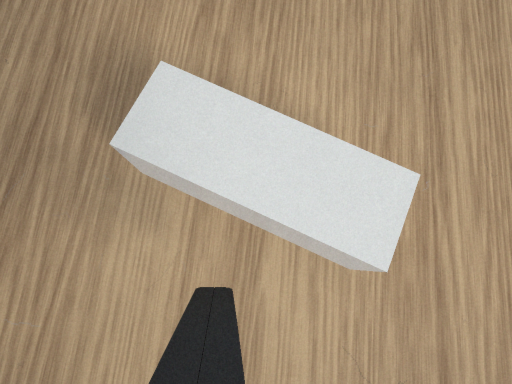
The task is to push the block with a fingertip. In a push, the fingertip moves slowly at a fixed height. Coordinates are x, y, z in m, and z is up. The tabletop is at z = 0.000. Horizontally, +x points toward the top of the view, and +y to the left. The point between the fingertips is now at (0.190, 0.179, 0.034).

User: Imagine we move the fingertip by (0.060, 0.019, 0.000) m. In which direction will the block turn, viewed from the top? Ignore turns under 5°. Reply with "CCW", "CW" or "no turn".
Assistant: CW
